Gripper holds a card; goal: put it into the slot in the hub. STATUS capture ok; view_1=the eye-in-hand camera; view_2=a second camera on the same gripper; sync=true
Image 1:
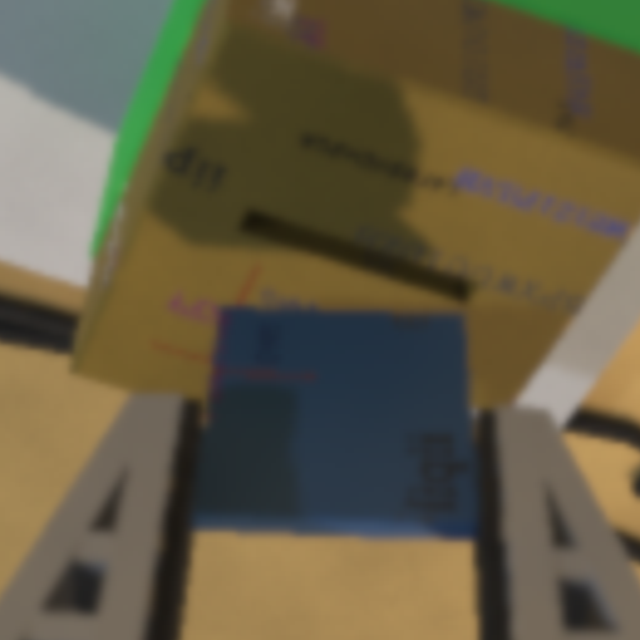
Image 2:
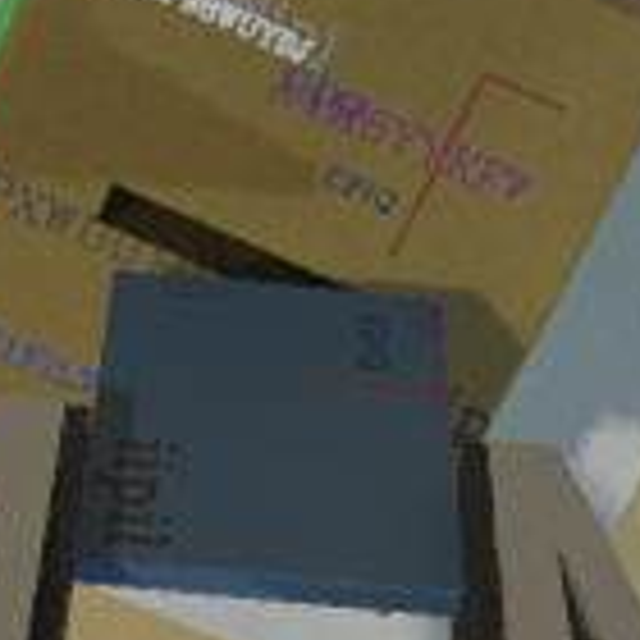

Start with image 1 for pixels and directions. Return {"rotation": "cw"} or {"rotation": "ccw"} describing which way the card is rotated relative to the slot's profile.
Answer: {"rotation": "ccw"}

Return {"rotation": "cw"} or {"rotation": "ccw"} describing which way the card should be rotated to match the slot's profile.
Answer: {"rotation": "cw"}

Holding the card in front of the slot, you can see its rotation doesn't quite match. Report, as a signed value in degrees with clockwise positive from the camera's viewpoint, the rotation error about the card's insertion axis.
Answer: -20 degrees

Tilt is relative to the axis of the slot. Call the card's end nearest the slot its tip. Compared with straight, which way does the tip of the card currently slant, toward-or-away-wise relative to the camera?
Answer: Away from the camera

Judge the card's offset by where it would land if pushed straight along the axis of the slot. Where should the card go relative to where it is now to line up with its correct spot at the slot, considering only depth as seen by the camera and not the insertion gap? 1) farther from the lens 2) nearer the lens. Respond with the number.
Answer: 2

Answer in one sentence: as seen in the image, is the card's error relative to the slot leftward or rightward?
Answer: Its error is leftward.

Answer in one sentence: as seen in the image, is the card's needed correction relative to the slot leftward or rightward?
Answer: Its needed correction is rightward.
